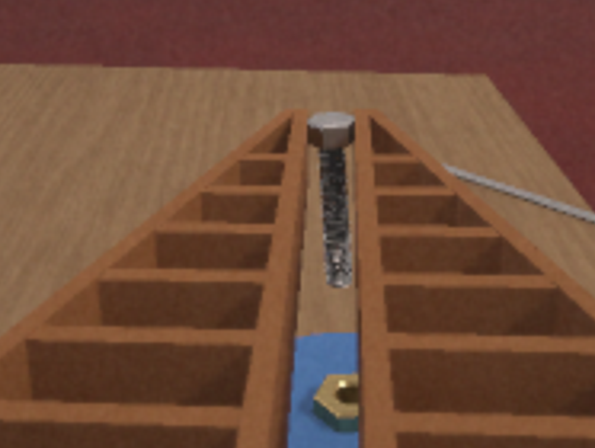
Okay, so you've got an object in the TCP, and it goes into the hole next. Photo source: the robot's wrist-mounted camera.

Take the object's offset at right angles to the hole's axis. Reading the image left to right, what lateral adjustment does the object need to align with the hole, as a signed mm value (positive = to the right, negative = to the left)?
+3.6 mm
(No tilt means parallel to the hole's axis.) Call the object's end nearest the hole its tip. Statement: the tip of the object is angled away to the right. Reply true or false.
true
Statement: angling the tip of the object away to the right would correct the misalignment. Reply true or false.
false
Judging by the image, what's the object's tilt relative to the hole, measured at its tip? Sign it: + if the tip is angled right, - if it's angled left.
6.0°
